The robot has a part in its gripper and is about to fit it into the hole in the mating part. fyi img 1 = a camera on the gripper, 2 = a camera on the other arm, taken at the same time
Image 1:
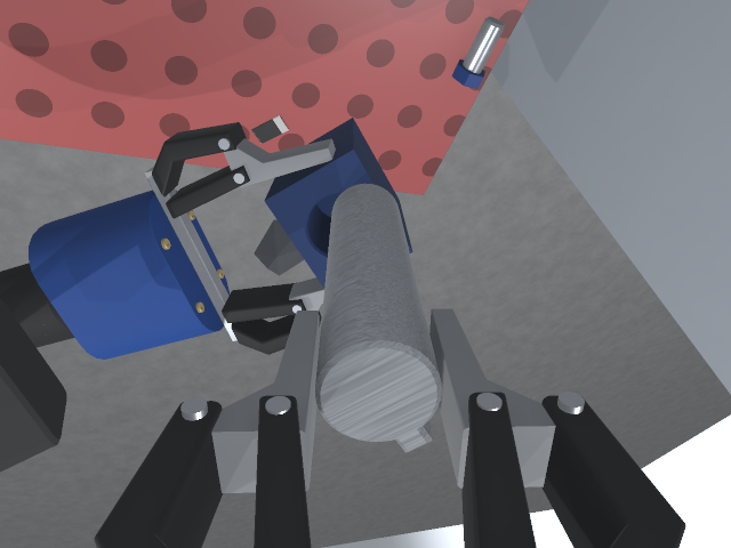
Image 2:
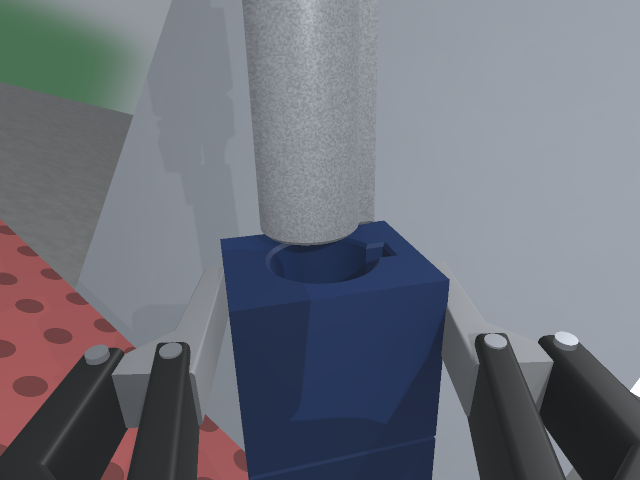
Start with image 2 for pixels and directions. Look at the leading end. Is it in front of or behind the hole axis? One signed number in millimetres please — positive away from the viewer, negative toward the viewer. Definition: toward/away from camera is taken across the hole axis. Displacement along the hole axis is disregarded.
12

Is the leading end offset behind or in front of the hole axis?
behind

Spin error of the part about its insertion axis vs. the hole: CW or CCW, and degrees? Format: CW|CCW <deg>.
CCW 2

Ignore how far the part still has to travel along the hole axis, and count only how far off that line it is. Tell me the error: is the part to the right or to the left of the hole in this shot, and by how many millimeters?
To the left, 3 millimeters
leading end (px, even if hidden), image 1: (365, 215)
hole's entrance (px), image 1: (340, 227)
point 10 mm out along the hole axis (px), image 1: (340, 236)
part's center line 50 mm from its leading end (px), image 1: (369, 266)
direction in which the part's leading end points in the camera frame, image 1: [-0.02, -0.44, 0.90]
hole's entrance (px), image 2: (322, 257)
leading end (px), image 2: (309, 227)
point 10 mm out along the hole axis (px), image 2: (321, 222)
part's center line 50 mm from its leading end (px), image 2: (302, 40)
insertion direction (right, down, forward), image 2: [0.03, 0.92, 0.38]
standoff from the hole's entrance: 4 mm
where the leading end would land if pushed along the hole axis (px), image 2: (310, 240)
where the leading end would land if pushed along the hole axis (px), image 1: (365, 212)
